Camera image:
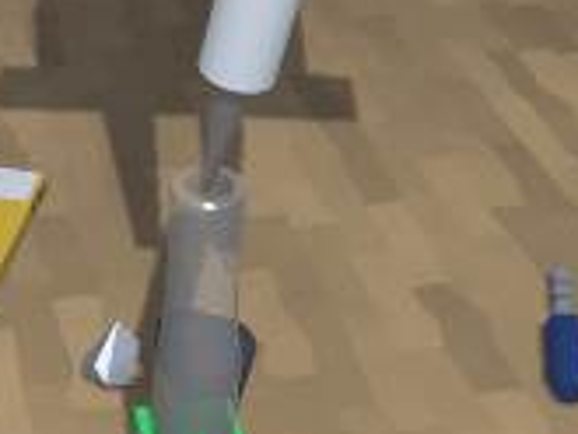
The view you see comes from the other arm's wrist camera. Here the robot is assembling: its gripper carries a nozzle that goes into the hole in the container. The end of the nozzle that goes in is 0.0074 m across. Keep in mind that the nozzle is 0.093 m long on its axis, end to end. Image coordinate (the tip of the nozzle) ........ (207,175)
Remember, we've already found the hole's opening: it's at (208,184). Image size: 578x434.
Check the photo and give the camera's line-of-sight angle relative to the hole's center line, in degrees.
55°
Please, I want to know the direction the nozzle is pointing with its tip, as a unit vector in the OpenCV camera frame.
[-0.16, 0.76, 0.63]
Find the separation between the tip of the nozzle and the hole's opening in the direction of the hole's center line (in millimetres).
2.2 mm
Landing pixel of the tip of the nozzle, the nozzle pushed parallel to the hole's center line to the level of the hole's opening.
(206,186)
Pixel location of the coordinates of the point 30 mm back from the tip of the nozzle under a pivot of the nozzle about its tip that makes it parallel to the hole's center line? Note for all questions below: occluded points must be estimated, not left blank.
(217,9)
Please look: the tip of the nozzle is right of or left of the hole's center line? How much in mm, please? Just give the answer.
Left, 0.3 mm
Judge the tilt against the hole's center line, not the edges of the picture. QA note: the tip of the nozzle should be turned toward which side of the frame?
Right
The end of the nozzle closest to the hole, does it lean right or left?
It leans left.
